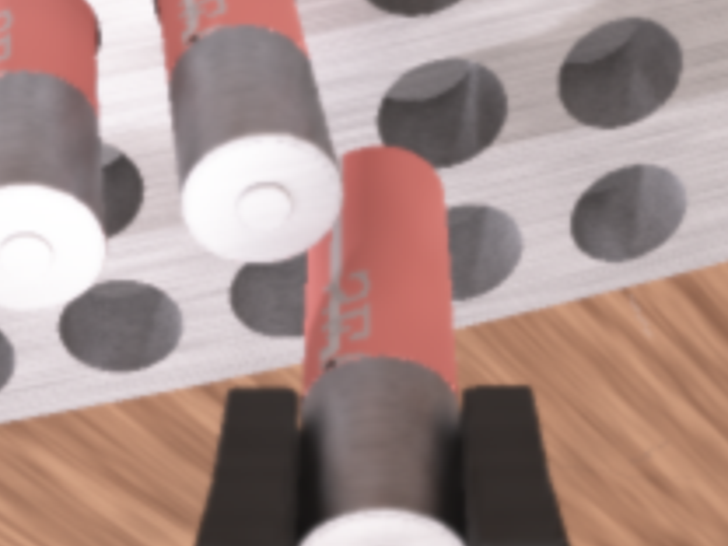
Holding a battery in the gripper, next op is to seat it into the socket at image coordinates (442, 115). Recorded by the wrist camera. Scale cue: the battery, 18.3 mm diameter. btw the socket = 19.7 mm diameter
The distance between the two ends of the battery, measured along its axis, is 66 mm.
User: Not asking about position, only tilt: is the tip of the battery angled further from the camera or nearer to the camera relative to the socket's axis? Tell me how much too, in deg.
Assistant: 3 degrees further

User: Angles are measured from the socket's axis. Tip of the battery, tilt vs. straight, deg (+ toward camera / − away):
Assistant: -3°

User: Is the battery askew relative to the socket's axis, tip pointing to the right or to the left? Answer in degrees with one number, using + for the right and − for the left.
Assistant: 9

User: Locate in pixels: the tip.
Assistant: (378, 198)

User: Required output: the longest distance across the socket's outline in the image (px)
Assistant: 134

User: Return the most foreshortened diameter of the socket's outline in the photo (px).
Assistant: 107

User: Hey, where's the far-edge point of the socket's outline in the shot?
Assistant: (458, 164)

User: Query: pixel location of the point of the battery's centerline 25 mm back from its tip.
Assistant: (379, 319)

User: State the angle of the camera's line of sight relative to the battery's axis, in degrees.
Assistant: 37

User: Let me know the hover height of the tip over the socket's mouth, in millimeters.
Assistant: 16.9

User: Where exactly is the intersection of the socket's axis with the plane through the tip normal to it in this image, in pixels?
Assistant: (468, 183)

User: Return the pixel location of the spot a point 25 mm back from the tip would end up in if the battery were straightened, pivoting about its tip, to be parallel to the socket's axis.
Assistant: (413, 318)
